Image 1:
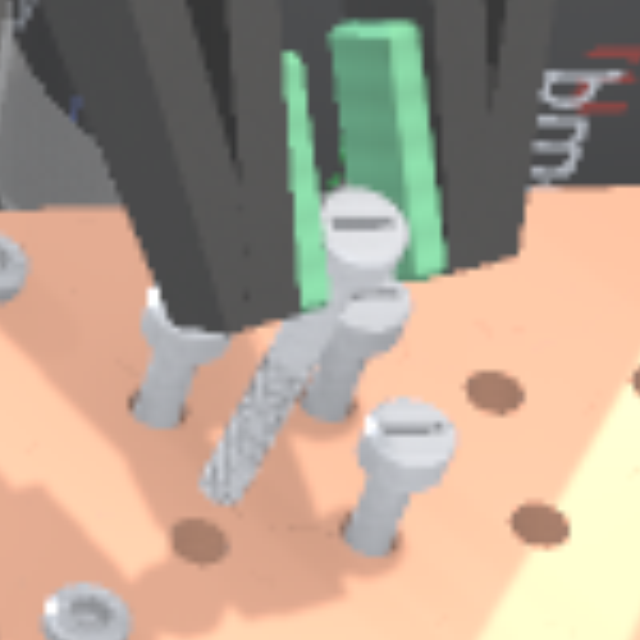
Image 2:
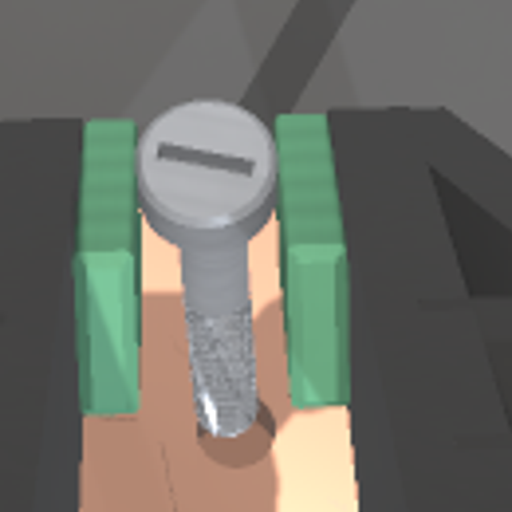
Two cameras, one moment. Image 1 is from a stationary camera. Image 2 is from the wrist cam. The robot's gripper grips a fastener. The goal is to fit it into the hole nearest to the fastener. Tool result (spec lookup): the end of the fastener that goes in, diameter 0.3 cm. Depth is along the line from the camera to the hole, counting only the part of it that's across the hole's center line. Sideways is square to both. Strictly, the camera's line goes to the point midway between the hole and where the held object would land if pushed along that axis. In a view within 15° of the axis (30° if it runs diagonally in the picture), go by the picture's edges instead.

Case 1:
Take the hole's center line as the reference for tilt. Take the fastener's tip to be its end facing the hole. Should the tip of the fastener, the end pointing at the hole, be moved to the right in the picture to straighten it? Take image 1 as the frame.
Yes

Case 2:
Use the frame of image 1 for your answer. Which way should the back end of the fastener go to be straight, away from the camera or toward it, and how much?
Away from the camera, 4 degrees.

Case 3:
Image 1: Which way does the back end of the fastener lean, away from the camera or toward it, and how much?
Toward the camera, 4 degrees.
